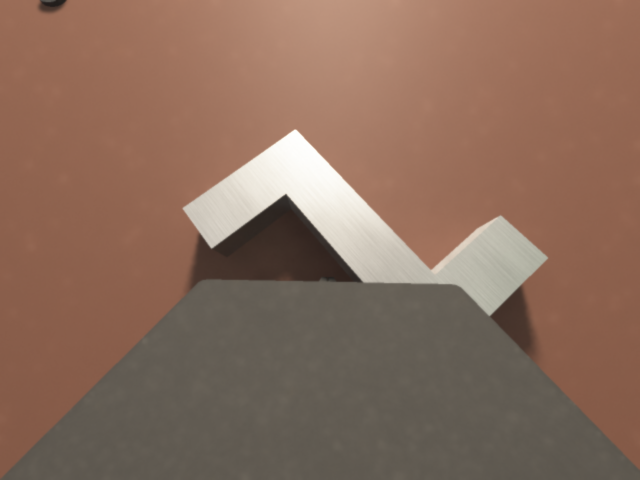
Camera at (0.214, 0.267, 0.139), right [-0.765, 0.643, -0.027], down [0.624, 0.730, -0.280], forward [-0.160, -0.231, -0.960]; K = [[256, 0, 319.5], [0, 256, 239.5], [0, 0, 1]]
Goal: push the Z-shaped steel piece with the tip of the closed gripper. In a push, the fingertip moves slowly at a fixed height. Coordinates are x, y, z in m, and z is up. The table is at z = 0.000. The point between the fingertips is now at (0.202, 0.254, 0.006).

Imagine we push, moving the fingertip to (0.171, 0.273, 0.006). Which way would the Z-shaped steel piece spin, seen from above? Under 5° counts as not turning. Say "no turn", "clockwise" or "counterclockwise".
counterclockwise

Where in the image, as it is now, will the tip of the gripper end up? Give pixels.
(397, 269)

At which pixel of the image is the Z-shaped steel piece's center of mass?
(354, 237)

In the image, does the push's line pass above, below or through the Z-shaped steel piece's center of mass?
Below it
